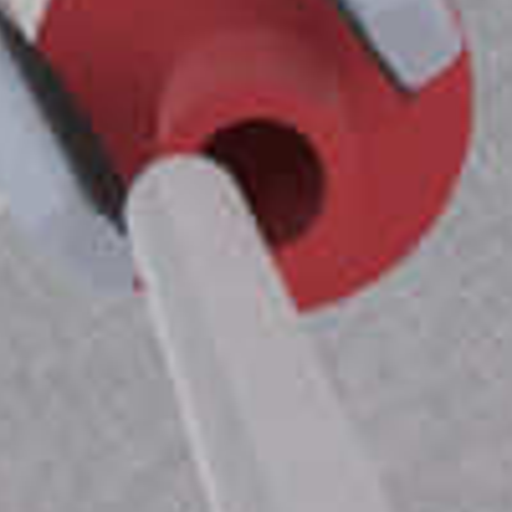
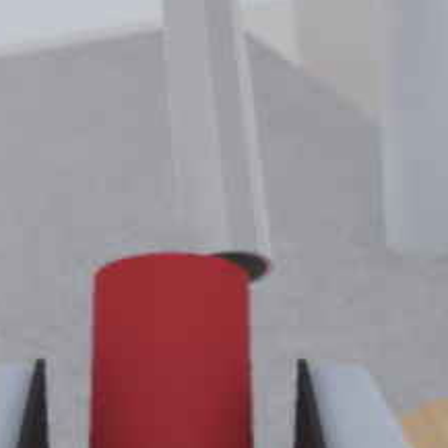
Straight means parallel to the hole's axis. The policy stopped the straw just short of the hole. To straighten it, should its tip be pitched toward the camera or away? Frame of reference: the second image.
Its tip should be pitched away from the camera.
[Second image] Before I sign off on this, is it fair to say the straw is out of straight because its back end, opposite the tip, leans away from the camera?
Yes
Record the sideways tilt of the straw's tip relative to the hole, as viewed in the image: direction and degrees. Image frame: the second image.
Right, 4.1°
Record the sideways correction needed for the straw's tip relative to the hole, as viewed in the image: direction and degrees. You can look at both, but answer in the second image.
Left, 4.1°
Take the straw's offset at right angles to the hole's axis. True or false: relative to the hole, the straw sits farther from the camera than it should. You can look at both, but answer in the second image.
False
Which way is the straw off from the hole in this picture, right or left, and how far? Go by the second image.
Right, 6.6 mm
